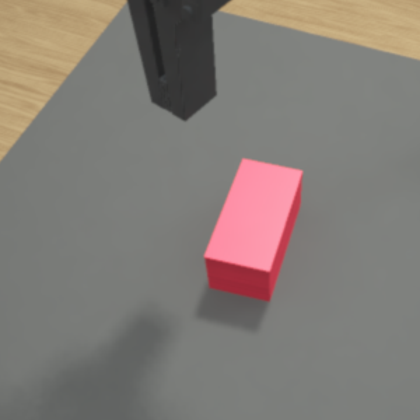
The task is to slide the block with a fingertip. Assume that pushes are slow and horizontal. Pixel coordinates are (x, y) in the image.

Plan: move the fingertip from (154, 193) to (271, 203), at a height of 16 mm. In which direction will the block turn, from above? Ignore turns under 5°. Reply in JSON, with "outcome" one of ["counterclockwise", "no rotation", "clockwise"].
{"outcome": "clockwise"}
